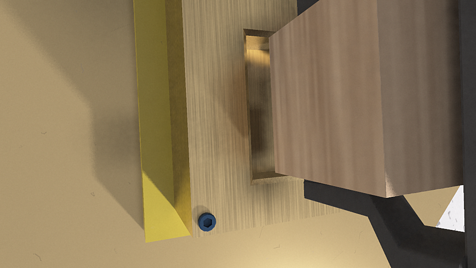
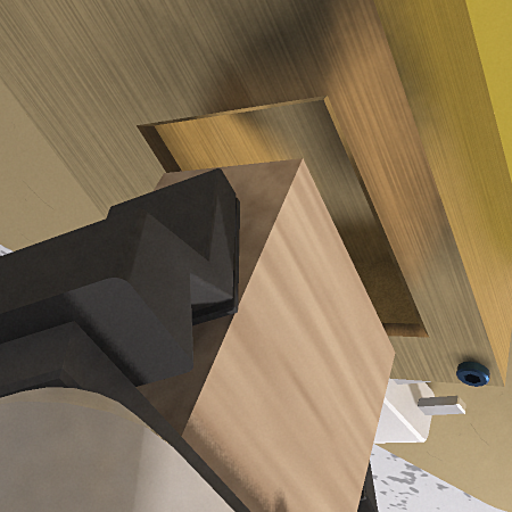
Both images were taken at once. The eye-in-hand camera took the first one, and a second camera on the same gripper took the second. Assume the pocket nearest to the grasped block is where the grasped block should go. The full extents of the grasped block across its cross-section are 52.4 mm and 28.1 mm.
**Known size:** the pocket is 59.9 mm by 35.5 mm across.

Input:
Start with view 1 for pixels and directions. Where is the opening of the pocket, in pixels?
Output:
(289, 106)
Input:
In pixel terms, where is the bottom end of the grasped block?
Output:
(302, 104)
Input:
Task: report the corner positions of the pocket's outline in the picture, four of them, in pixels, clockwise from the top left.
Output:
(247, 33), (320, 40), (326, 172), (254, 180)
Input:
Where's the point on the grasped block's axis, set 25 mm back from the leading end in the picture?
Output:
(346, 96)
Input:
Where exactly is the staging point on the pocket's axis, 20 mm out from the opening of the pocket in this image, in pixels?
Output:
(317, 100)
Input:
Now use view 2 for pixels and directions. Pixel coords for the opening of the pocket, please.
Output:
(291, 237)
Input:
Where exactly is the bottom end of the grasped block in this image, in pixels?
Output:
(286, 267)
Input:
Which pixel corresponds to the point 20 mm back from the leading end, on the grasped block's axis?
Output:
(251, 355)
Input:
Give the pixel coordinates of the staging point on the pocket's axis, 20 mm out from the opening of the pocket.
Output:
(258, 318)
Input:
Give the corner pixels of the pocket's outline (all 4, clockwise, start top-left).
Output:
(149, 132), (320, 107), (417, 331), (271, 326)
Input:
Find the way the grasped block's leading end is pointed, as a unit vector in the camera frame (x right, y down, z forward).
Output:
[0.33, -0.70, 0.64]
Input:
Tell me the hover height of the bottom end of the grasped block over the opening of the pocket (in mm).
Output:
7.9 mm
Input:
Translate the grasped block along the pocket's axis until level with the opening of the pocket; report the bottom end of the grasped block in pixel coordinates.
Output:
(298, 237)
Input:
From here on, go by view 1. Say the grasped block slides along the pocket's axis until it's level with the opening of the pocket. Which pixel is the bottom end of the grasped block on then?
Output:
(292, 106)
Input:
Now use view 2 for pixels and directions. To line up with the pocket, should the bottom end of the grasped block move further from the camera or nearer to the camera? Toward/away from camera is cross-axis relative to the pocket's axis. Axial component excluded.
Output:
further
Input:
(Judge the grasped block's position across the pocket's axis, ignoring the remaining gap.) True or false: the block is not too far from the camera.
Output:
True
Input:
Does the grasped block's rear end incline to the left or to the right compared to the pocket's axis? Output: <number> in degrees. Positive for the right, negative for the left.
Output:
0
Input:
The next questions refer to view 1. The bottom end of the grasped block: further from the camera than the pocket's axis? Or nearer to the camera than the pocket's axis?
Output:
further
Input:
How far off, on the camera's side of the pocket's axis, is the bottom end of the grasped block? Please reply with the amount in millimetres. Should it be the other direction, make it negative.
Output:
-1.5
